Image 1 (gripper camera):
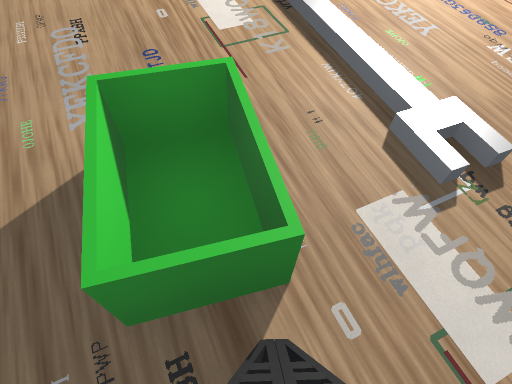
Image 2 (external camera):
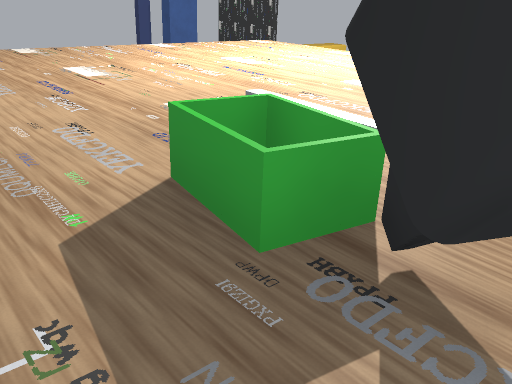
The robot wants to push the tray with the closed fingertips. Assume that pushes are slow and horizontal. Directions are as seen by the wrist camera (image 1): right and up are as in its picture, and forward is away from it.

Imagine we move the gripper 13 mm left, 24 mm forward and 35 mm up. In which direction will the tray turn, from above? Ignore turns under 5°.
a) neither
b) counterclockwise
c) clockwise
b
